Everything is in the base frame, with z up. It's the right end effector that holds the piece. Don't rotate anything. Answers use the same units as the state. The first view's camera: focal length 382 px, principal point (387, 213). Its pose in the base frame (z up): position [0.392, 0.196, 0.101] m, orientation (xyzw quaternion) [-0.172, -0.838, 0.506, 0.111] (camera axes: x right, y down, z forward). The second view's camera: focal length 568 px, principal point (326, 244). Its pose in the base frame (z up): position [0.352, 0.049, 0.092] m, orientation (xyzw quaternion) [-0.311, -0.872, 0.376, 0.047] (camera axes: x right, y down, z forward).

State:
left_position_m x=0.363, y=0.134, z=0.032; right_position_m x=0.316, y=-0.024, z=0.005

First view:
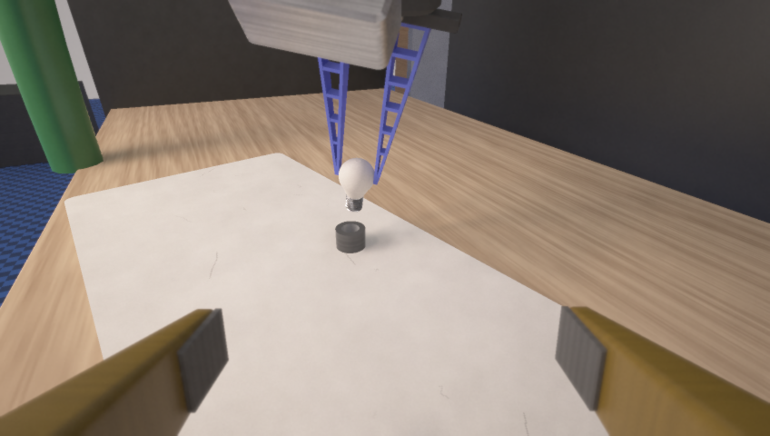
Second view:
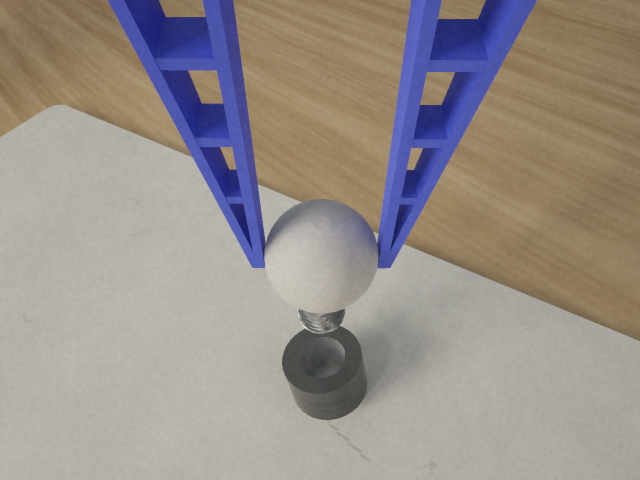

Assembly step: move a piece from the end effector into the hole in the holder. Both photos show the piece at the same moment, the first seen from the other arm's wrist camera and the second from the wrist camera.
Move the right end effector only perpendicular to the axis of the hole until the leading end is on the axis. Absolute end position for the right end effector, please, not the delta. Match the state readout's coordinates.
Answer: x=0.319, y=-0.024, z=0.005
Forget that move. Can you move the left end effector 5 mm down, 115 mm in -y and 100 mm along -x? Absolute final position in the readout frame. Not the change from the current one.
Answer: x=0.263, y=0.019, z=0.027
